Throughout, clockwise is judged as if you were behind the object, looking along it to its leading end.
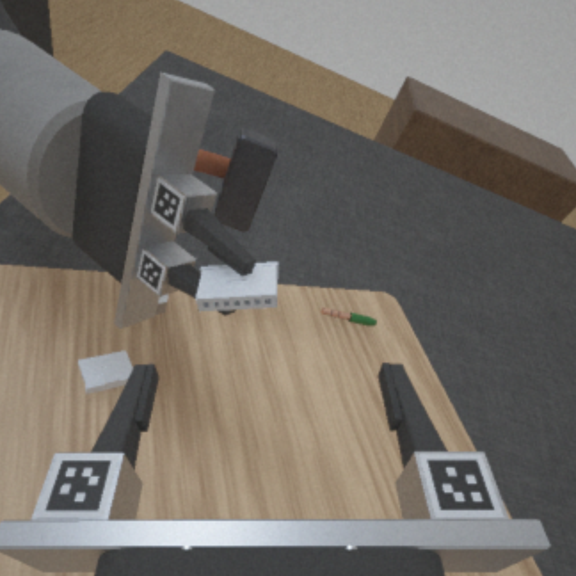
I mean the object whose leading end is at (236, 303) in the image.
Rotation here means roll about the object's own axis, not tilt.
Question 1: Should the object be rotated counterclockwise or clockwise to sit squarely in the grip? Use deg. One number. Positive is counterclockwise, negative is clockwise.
26
